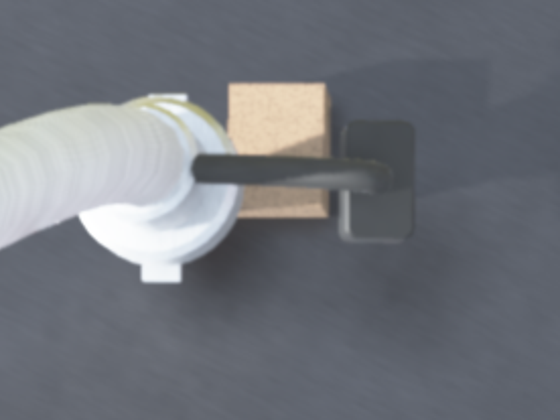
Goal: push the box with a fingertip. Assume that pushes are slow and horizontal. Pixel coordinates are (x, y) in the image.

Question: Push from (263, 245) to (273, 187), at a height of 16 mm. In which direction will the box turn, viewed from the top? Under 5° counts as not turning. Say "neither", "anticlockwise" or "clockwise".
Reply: neither
